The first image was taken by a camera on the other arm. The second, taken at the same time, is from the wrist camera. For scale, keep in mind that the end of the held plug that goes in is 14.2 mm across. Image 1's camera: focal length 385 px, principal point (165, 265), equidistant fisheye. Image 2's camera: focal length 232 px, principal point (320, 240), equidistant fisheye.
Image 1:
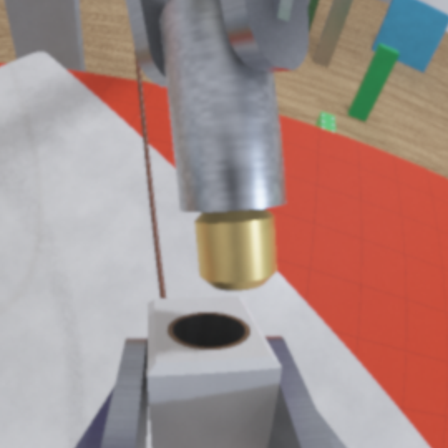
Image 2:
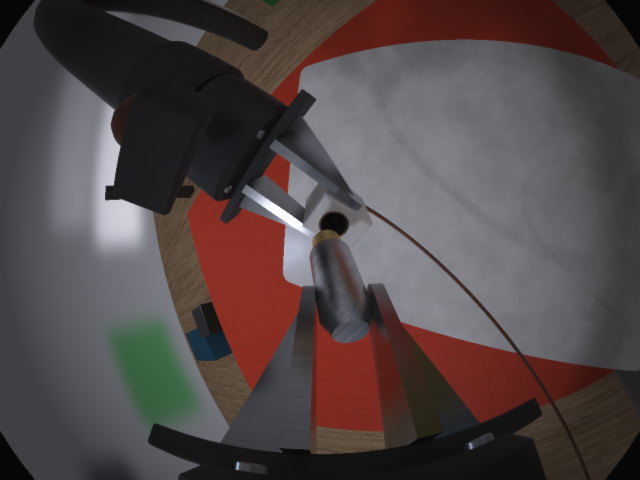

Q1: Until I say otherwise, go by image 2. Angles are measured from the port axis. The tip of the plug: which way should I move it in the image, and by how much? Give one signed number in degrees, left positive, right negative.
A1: -7°

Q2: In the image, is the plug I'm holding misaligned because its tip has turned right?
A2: No

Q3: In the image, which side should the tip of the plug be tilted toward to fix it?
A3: Right

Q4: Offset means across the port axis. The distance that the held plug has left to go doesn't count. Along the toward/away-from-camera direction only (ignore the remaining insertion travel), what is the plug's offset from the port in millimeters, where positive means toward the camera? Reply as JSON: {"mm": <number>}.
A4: {"mm": -2.5}

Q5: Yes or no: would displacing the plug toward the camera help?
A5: Yes

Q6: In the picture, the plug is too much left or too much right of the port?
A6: Too much left

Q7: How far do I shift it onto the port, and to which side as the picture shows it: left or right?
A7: 4.7 mm to the right
